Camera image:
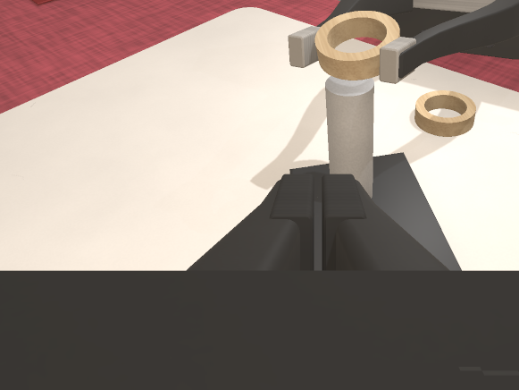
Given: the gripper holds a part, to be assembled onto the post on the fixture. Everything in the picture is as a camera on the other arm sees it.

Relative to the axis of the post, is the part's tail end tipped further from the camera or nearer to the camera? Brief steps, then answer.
Leading end at (359, 54)
10 mm back along its center line: (356, 29)
If it were straight, that would be at (359, 27)
The difference has a component of 2.0 px nearer to the camera
At about 1.29 px/mm, that's 2.0 / 1.29 = 1.6 mm
Its tail end leans asin(1.6 / 10) = 9° that way, so its leading end points further from the camera
So: Nearer

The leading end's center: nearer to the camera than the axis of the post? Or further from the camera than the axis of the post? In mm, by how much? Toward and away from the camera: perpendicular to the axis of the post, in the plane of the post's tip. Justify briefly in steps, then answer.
Leading end at (359, 54), post at (349, 83)
Gap along the axis ≈ 7.1 mm
Pushed straight on, it lands at (359, 72)
Its miss has a component of 10.5 px further from the camera
Scale that way ≈ 1.45 px/mm
Offset = 10.5 / 1.45 = 7.2 mm
So: Further, 7.2 mm

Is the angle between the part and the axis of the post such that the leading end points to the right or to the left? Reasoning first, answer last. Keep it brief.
Leading end at (359, 54)
10 mm back along its center line: (356, 29)
If it were straight, that would be at (359, 27)
The difference has a component of 3.2 px to the left
At about 3.01 px/mm, that's 3.2 / 3.01 = 1.1 mm
Its tail end leans asin(1.1 / 10) = 6° that way, so its leading end points to the right
So: Right

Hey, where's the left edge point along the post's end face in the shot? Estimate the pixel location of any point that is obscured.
(325, 83)

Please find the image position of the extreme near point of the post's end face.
(349, 96)

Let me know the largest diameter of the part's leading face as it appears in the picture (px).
83 px

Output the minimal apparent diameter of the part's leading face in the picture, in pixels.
49 px

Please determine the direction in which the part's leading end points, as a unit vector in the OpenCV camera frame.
[0.17, 0.68, 0.72]

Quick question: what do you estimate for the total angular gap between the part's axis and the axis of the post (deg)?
11°
